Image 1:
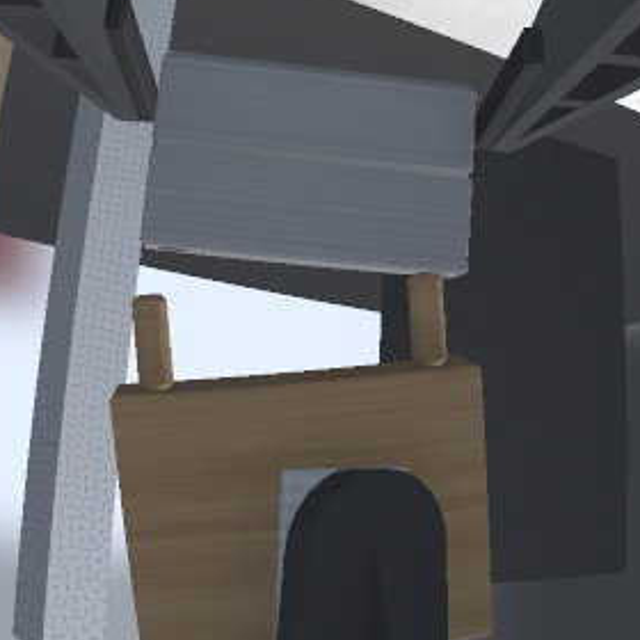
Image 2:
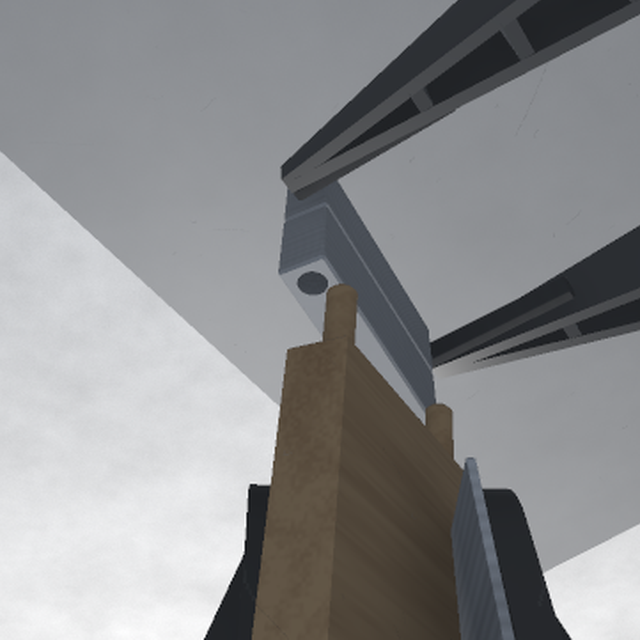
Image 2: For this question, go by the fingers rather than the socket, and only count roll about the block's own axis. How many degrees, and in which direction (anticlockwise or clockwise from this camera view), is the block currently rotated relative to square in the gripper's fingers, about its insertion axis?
31°, anticlockwise

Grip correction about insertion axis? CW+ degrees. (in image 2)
+31°

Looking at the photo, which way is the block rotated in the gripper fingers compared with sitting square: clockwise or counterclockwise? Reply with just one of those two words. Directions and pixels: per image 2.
counterclockwise

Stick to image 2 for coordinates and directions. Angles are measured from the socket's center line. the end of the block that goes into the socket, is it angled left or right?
right

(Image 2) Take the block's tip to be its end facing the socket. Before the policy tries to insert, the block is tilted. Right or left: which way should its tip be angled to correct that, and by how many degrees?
Left, 4 degrees

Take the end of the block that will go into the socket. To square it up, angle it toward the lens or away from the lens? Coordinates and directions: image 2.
Away from the lens

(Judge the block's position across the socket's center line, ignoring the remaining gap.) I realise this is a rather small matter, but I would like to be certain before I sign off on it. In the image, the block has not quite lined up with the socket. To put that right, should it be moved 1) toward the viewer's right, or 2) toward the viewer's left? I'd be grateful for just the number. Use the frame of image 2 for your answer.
2

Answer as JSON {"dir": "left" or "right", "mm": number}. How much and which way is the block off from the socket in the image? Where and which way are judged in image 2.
{"dir": "right", "mm": 4}

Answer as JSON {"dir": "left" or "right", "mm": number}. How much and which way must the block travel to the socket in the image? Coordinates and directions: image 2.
{"dir": "left", "mm": 4}

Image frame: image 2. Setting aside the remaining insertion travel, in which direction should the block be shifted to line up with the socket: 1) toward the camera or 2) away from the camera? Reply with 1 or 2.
2

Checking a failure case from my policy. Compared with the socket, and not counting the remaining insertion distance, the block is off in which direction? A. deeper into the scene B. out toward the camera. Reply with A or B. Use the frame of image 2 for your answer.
B
